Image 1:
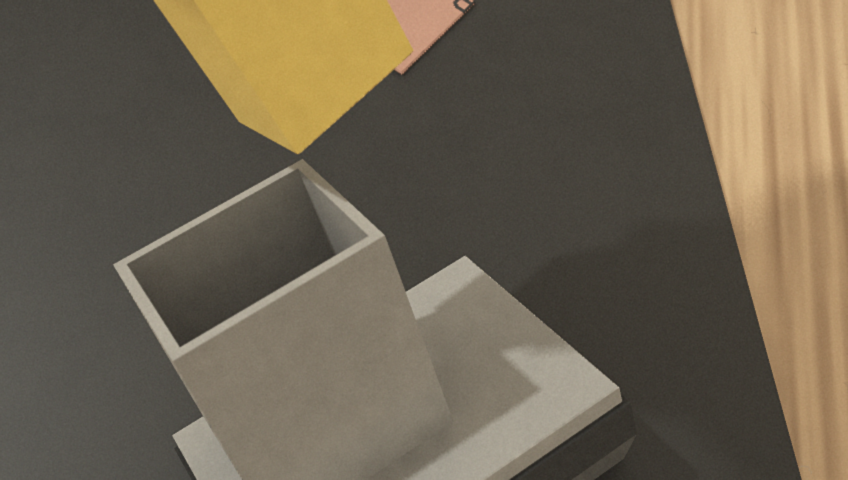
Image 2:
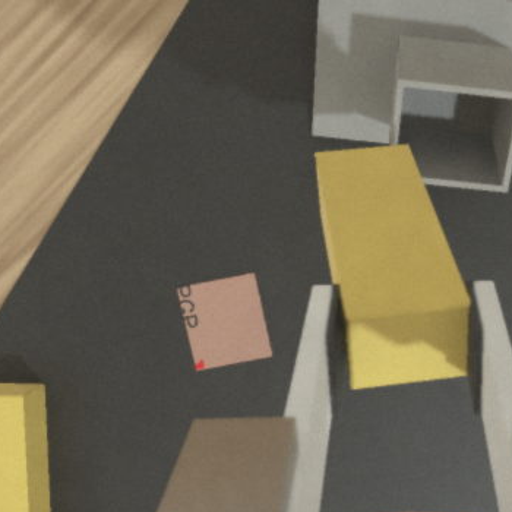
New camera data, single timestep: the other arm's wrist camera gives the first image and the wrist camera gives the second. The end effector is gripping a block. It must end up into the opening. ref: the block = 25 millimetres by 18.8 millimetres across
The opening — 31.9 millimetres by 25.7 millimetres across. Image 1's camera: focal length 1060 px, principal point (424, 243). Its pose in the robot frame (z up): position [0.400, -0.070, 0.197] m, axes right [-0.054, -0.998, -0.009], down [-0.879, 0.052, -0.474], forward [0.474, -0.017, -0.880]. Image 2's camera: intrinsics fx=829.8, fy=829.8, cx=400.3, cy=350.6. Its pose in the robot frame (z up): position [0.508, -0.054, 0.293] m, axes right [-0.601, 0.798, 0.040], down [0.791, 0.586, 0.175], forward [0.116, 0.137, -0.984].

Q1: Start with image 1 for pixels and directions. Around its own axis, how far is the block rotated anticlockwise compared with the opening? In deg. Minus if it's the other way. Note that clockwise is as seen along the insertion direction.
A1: +8

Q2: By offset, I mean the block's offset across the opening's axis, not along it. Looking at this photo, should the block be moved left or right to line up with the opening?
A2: It should be moved left.

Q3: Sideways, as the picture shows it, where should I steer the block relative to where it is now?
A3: Further left

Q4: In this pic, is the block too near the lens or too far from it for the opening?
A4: Too far

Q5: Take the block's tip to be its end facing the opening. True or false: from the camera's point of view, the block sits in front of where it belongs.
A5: False

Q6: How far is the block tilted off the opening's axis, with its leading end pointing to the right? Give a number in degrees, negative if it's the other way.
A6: +10

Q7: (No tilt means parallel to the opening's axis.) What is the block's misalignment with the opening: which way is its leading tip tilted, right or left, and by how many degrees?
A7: Right, 10 degrees

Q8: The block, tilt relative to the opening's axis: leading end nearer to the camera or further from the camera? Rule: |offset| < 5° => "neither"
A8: neither

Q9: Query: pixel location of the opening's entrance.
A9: (243, 250)

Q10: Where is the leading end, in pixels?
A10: (326, 89)

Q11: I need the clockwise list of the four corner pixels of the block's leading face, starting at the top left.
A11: (245, 123), (349, 32), (410, 54), (300, 153)

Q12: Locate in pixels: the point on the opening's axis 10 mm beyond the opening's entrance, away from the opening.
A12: (219, 200)

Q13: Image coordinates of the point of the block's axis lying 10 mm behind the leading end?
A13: (296, 41)

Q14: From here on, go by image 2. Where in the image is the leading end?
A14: (363, 179)

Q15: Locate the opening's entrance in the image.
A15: (454, 138)

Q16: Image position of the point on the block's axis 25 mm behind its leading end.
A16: (375, 224)

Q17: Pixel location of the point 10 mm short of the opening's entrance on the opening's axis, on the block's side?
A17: (456, 152)

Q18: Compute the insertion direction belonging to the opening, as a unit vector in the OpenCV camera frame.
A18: [0.01, -0.58, 0.81]

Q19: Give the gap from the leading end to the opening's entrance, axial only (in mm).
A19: 12 mm

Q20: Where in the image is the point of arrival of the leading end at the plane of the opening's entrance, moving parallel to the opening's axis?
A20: (365, 161)

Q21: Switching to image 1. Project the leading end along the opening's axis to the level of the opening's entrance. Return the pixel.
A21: (349, 150)
